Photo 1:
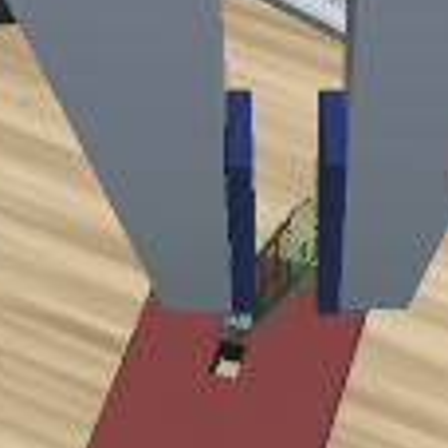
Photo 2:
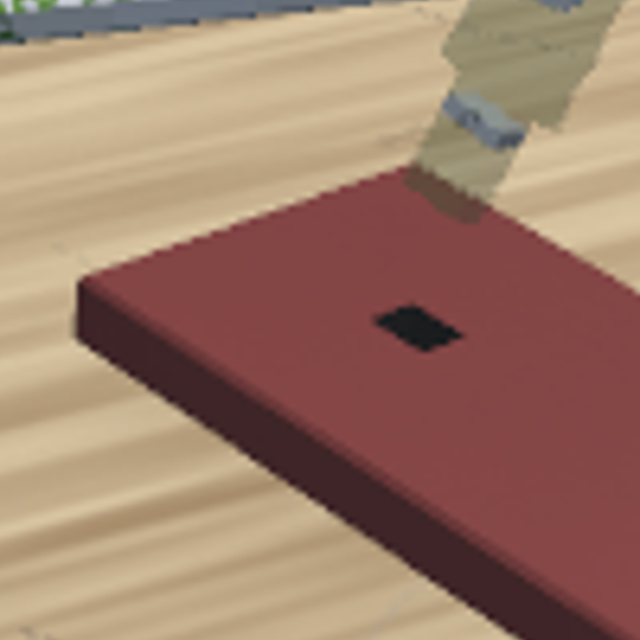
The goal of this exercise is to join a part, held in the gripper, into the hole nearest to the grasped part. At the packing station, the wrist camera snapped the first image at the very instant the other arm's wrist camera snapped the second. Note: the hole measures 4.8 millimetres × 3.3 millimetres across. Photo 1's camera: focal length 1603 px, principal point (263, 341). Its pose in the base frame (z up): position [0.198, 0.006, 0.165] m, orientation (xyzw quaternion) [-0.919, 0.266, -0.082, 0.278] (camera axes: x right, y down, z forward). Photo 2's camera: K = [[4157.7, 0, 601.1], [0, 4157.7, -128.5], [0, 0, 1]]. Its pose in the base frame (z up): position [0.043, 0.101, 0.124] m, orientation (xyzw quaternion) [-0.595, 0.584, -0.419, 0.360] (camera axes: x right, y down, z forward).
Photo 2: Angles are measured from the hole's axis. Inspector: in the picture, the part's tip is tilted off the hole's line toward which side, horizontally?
Left
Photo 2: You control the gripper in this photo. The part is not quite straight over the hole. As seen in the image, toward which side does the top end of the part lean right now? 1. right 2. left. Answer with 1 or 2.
1
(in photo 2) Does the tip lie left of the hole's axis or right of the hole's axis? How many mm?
0.9 mm right
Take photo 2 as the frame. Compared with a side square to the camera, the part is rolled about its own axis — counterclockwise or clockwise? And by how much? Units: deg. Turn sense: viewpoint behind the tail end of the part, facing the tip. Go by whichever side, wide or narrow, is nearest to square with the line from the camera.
Hard to tell from this view: probably between 56.0 deg clockwise and 15.0 deg clockwise. A closer look or another angle would help.
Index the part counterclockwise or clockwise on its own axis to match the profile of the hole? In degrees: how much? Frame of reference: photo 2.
9.0 deg clockwise
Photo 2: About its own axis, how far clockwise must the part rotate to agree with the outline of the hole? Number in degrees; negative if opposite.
+9.0
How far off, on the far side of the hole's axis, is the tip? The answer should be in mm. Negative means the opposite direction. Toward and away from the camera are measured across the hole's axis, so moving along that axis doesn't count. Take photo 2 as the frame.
-0.6
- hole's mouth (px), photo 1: (227, 358)
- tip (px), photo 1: (226, 324)
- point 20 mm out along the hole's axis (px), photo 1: (224, 256)
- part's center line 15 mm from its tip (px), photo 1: (264, 281)
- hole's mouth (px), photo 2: (417, 327)
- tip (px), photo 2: (441, 201)
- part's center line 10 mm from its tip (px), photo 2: (520, 49)
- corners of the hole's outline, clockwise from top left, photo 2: (368, 319), (412, 302), (467, 336), (422, 353)
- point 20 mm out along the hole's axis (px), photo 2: (439, 10)
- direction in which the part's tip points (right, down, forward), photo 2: [-0.44, 0.86, 0.24]
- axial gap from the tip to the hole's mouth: 8.5 mm
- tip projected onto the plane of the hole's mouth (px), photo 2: (432, 333)
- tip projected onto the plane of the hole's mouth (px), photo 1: (227, 365)
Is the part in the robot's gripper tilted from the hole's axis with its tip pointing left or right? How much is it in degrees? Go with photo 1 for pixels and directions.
16.1 deg left
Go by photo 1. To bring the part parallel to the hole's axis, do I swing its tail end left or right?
left
